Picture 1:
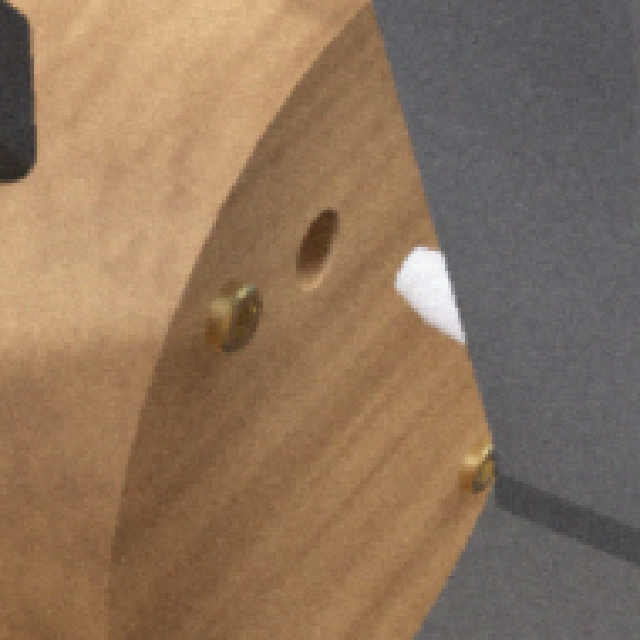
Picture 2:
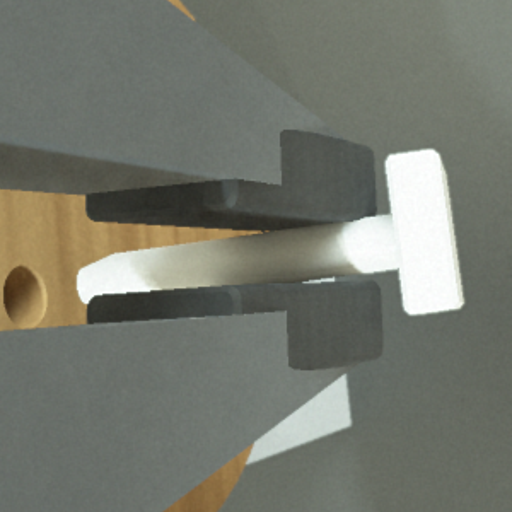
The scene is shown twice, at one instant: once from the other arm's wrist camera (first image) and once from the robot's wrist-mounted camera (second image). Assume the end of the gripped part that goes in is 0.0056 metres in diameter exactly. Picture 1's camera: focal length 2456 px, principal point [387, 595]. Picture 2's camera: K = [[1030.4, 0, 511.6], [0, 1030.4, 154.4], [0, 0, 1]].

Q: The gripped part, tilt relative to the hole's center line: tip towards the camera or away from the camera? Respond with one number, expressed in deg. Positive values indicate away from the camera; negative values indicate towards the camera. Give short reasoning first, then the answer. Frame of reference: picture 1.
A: If it were straight, the gripped part would be seen about 67° from end-on
It's seen about 77° from end-on
Its tail end leans 77 - 67 = 10° away from the camera, so its tip points towards the camera
So: -10
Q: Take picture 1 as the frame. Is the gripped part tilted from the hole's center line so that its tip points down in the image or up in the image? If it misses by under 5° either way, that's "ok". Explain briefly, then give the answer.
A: Tip at [407, 268]
10 mm back along its center line: [518, 334]
If it were straight, that would be at [522, 310]
The difference has a component of 23.5 px down in the image
At about 13.37 px/mm, that's 23.5 / 13.37 = 1.8 mm
Its tail end leans asin(1.8 / 10) = 10° that way, so its tip points up in the image
So: Up
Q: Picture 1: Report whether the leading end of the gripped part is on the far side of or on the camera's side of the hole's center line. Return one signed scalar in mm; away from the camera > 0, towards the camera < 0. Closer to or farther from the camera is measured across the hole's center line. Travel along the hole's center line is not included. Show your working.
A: Picture 1: tip at [407, 268], hole at [318, 250]
Picture 2: tip at [84, 285], hole at [25, 296]
Let g be the gap along the axis, d the offset away from picture 1's camera, and s the offset downward in picture 1
s ≈ -1.0 mm
In picture 1 it looks 6.9 mm out along the axis: 0.91 g + 0.42 d = 6.9
In picture 2 it looks -0.2 mm across the axis (down is positive): -0.68 d + 0.74 s = -0.2
Solving: g = 7.9 mm, d = -0.8 mm
So: -0.8
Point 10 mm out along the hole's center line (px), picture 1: [429, 291]
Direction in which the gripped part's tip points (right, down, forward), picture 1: [-0.84, -0.52, 0.16]
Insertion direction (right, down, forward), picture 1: [-0.86, -0.36, 0.35]
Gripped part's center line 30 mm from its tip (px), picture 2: [376, 243]
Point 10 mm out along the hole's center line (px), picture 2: [109, 283]
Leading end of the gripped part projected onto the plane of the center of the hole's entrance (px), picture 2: [16, 296]
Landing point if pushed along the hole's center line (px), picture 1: [318, 235]
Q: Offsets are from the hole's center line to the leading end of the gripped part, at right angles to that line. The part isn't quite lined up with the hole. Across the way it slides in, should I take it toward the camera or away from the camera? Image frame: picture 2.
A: away
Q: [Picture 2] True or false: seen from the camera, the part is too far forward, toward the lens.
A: True
